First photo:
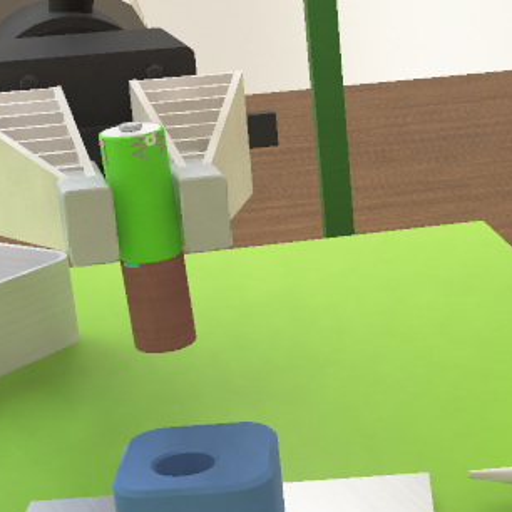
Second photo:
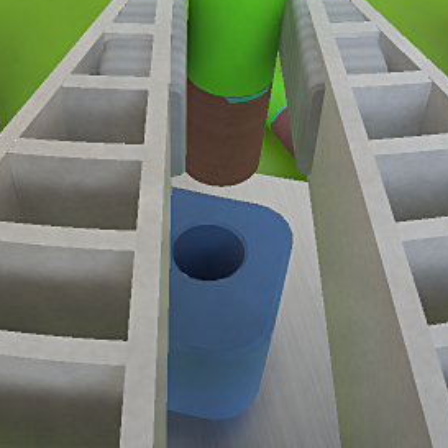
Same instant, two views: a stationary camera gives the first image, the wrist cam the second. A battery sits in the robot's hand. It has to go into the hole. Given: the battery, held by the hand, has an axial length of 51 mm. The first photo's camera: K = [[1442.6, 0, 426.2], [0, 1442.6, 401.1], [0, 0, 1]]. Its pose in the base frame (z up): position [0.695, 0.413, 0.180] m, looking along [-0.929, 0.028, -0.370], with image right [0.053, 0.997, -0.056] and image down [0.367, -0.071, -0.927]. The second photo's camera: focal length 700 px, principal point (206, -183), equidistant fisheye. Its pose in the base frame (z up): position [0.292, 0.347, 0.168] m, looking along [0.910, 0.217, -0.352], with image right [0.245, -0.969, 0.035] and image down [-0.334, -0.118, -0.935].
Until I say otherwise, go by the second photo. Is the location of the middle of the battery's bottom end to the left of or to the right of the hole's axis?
Right
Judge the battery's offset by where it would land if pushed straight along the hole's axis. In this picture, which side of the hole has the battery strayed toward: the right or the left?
It has strayed toward the right.
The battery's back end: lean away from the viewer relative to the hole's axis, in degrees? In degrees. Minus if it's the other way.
0.9
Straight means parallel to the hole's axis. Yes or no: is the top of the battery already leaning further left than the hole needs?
no
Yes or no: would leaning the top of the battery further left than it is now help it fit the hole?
yes
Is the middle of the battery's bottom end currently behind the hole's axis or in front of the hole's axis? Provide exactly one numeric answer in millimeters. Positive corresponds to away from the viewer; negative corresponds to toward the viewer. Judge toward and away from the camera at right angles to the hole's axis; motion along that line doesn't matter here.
-0.2
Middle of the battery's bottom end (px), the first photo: (166, 343)
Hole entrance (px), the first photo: (184, 462)
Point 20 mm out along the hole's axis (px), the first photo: (174, 384)
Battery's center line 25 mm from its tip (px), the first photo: (149, 239)
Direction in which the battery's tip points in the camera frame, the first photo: [0.08, 0.92, 0.39]
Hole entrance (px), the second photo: (208, 250)
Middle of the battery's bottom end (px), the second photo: (218, 158)
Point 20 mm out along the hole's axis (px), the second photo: (212, 192)
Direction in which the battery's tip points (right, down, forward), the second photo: [-0.07, 0.94, 0.34]
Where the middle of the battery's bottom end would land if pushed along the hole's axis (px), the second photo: (212, 251)
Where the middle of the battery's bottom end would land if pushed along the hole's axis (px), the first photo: (181, 462)
